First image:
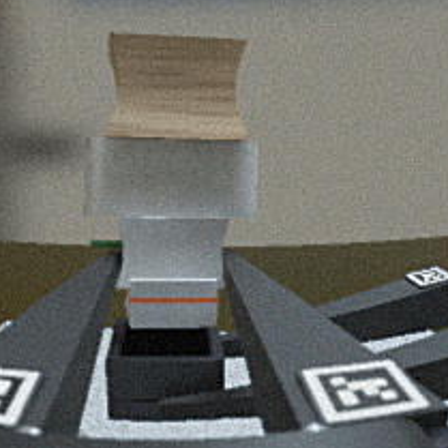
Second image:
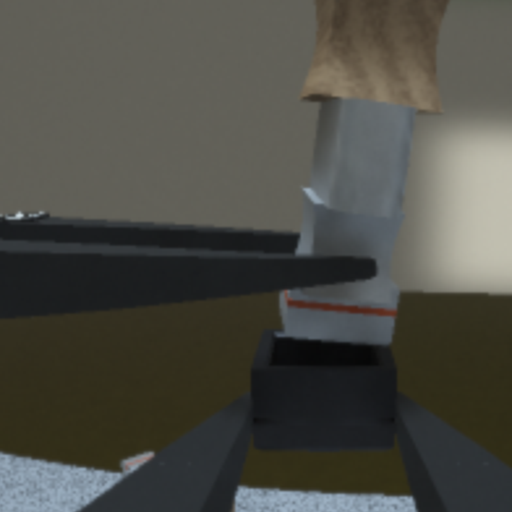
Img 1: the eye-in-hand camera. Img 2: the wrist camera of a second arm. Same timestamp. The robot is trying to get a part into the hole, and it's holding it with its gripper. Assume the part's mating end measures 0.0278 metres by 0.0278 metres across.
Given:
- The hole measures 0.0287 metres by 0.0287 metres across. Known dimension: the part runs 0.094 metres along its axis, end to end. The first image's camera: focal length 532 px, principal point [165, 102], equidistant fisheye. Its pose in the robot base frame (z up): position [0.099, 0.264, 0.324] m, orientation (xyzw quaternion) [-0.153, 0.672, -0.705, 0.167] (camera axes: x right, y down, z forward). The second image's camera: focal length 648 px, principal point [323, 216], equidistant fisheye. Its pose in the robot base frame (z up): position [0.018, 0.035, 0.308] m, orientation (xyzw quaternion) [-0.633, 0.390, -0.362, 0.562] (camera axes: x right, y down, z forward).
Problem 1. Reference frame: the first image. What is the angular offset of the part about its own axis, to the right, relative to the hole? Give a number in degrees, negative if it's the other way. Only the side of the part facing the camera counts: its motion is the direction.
7
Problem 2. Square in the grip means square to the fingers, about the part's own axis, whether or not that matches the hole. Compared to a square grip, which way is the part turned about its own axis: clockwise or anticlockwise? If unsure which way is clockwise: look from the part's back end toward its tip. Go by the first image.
anticlockwise
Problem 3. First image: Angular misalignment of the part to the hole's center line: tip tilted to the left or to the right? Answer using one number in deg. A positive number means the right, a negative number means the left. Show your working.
Tip at [168, 318]
50 mm back along its center line: [171, 173]
If it were straight, that would be at [166, 174]
The difference has a component of 4.5 px to the right
At about 3.01 px/mm, that's 4.5 / 3.01 = 1.5 mm
Its back end leans asin(1.5 / 50) = 2° that way, so its tip points to the left
Answer: -2
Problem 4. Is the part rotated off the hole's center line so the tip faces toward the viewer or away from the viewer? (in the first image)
toward
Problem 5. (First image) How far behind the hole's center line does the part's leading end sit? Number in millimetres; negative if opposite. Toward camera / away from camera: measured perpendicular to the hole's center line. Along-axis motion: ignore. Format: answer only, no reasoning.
1.9
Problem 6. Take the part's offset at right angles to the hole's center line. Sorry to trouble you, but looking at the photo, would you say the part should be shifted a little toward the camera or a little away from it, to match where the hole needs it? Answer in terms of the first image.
toward
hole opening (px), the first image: [165, 338]
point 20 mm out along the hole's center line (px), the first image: [164, 283]
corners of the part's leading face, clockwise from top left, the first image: [127, 309], [199, 309], [214, 327], [131, 327]
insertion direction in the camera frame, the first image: [0.01, 1.00, -0.03]
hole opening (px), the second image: [323, 347]
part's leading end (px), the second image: [330, 325]
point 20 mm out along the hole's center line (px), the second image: [323, 278]
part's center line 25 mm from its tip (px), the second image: [343, 237]
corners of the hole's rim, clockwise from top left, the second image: [276, 333], [371, 333], [379, 364], [268, 364]
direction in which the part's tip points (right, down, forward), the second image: [-0.13, 0.98, 0.13]
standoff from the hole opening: 6.8 mm
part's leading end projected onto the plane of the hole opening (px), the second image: [330, 349]
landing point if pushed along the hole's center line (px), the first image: [168, 336]
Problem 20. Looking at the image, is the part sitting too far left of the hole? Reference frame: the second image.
No
